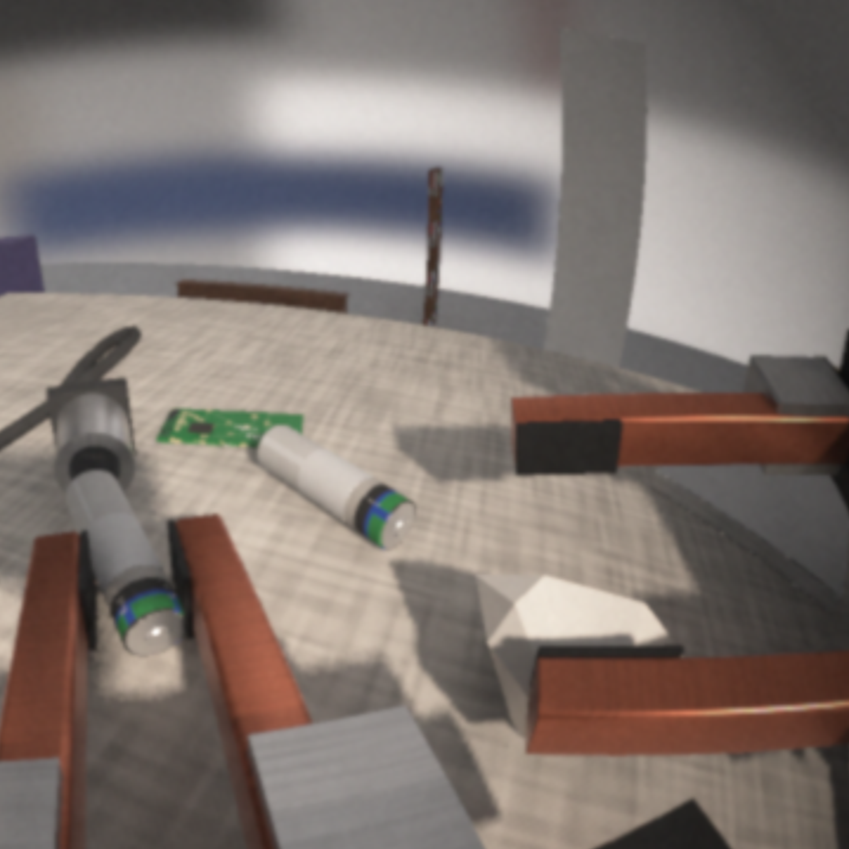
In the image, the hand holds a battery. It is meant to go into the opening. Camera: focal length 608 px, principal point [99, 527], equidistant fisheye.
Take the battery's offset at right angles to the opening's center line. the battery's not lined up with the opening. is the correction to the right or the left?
to the right

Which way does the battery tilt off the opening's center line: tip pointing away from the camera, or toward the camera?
toward

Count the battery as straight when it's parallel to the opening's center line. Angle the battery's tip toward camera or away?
away

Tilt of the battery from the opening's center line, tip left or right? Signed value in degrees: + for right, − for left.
-14

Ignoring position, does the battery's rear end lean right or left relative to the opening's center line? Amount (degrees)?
14 degrees right

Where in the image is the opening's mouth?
[94, 469]

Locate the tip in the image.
[91, 492]

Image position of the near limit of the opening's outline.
[93, 445]

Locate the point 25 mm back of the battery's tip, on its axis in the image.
[120, 554]

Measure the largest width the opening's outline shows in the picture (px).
53

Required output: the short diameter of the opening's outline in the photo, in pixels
46

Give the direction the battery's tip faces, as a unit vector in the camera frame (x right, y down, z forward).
[-0.27, -0.61, 0.74]

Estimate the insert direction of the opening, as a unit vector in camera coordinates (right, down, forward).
[-0.03, -0.58, 0.82]

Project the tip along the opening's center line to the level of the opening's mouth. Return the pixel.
[90, 470]
